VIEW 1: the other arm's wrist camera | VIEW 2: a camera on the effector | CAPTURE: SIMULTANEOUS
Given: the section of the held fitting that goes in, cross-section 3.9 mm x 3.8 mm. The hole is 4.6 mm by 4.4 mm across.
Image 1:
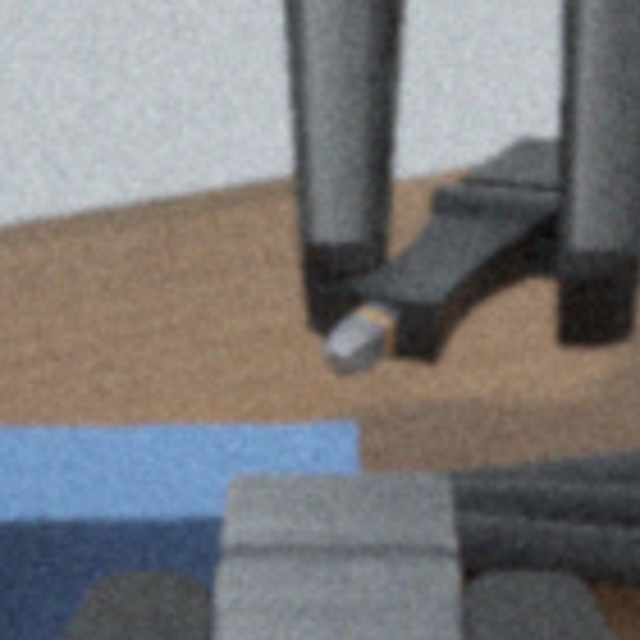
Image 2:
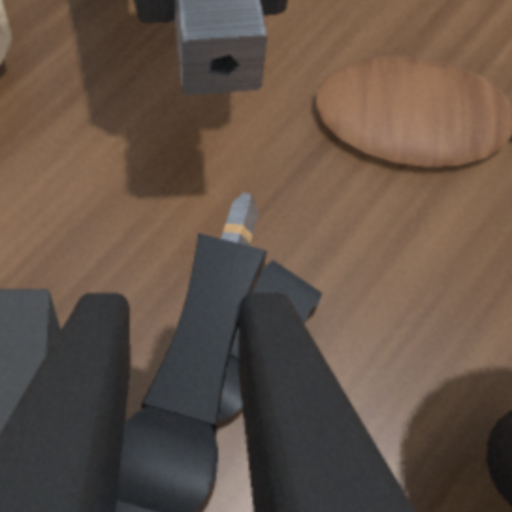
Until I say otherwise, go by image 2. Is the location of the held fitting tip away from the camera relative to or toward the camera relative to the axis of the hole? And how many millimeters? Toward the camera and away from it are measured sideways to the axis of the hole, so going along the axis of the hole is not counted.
Toward, 3 mm
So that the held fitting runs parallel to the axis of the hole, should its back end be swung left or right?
Right
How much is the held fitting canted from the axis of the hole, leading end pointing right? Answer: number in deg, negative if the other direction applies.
22
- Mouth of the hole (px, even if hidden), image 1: (338, 572)
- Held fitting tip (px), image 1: (335, 362)
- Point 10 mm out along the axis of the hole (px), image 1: (338, 504)
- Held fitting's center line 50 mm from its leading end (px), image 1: (536, 202)
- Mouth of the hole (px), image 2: (223, 65)
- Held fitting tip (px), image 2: (248, 196)
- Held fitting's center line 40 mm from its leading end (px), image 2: (162, 474)
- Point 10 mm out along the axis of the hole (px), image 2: (231, 114)
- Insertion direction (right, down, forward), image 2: [-0.08, -0.83, 0.55]
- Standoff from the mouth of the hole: 28 mm
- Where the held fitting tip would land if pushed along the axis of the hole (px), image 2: (225, 51)
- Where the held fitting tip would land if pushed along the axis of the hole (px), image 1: (335, 521)
